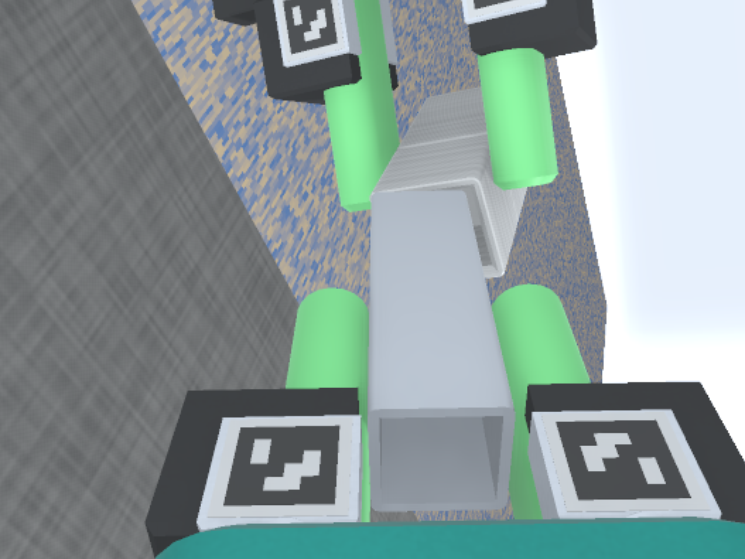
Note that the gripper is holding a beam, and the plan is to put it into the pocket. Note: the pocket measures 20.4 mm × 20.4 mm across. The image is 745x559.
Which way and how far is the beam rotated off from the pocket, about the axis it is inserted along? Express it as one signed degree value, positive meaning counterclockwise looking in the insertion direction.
-16°
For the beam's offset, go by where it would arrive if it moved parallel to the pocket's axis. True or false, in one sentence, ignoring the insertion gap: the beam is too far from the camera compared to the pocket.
False, it is not too far from the camera.
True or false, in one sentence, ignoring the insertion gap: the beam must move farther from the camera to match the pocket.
True, it must move farther from the camera.
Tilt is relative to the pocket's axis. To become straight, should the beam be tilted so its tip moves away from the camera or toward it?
It should be tilted so its tip moves toward the camera.
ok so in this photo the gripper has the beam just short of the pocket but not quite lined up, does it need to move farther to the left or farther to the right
farther to the right
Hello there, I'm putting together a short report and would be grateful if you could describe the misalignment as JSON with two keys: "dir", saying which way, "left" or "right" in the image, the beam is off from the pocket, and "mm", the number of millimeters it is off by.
{"dir": "left", "mm": 4}
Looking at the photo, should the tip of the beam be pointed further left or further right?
It should be pointed further right.
